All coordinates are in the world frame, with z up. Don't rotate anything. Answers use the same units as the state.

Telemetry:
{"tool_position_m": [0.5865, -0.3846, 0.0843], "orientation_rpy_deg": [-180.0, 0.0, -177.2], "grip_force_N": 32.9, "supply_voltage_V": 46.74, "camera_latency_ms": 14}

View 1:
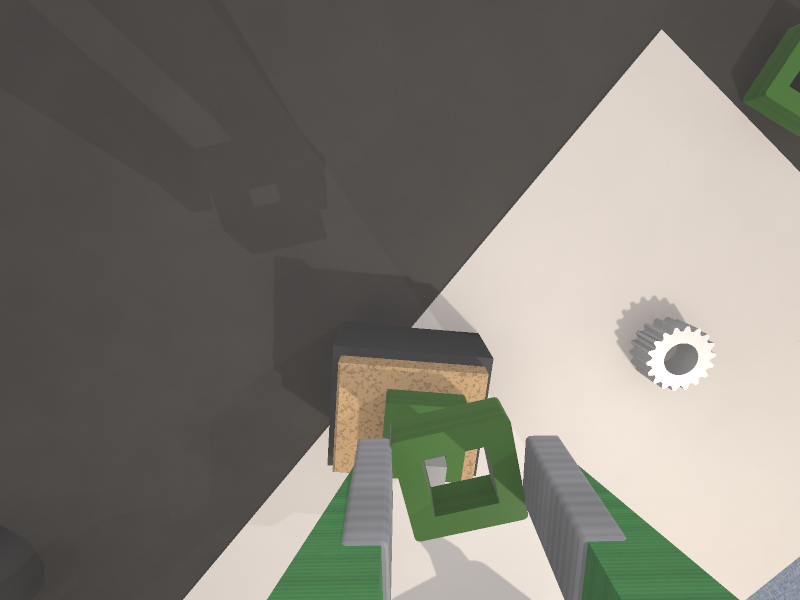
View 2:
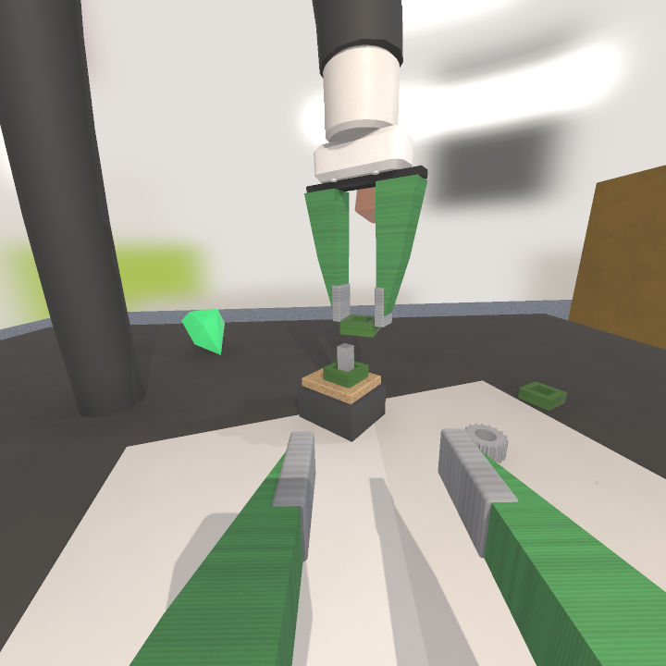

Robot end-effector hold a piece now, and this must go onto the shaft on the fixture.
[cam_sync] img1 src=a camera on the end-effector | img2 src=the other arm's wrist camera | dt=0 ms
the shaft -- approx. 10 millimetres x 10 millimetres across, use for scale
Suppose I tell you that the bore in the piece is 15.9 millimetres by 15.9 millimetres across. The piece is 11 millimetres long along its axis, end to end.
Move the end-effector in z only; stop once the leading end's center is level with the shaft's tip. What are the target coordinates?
[0.5865, -0.3846, 0.0748]
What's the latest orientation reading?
[-180.0, 0.0, -177.2]
